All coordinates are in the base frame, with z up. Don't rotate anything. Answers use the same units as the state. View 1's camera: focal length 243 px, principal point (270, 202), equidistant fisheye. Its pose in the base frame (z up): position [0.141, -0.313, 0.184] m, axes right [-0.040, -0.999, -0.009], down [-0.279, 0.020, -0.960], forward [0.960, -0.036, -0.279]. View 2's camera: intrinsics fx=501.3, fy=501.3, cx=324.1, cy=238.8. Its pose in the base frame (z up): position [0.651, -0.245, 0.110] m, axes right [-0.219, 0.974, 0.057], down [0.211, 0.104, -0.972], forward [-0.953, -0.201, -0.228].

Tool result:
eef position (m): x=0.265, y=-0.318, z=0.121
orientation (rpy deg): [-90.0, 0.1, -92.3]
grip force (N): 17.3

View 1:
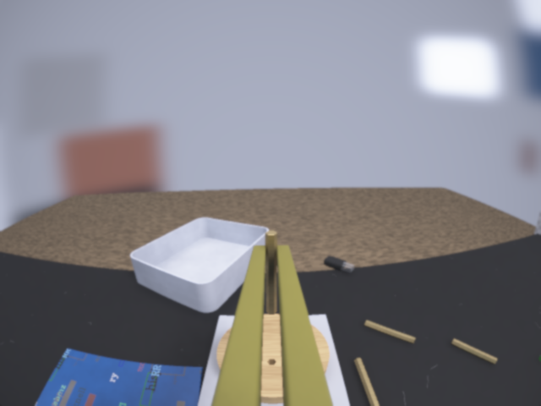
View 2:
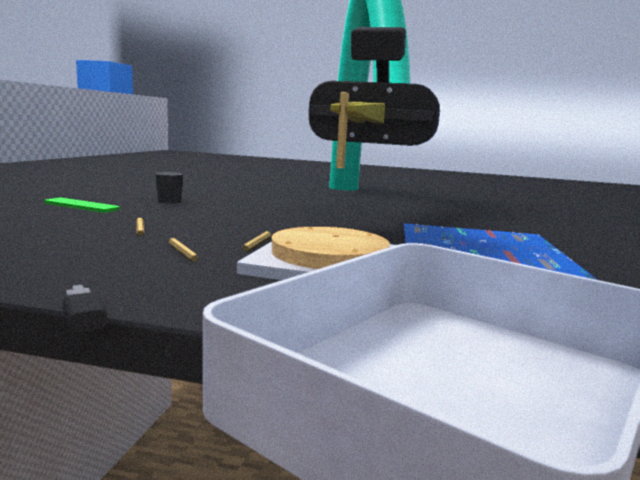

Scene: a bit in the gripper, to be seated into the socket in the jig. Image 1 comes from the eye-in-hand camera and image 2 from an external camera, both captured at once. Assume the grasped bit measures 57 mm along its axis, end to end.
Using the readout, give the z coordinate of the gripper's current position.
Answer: 0.121
